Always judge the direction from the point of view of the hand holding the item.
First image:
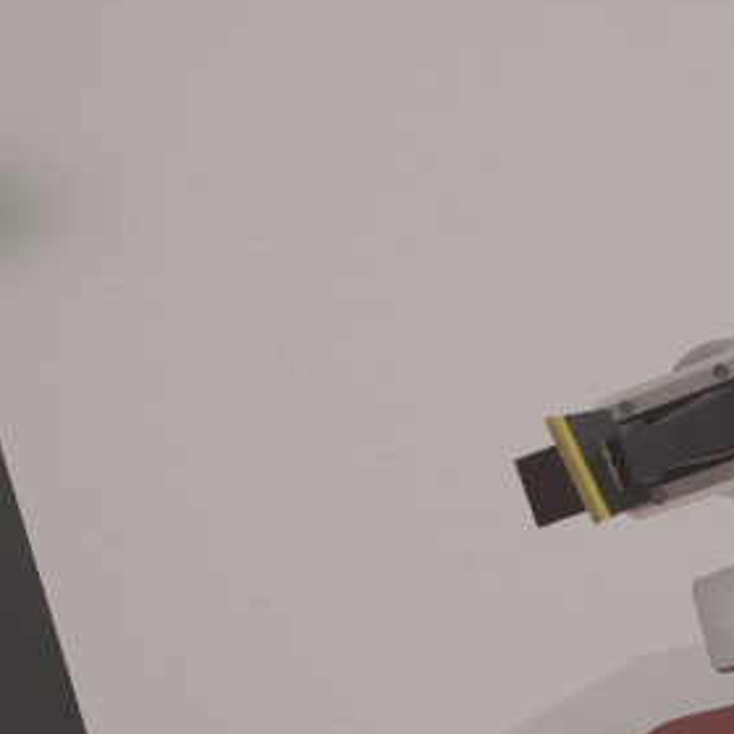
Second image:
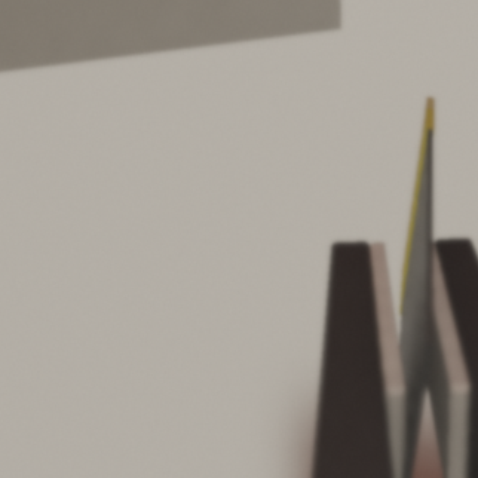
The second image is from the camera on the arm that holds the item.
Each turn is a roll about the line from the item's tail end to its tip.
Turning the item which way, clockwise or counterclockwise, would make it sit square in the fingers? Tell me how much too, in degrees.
7° counterclockwise
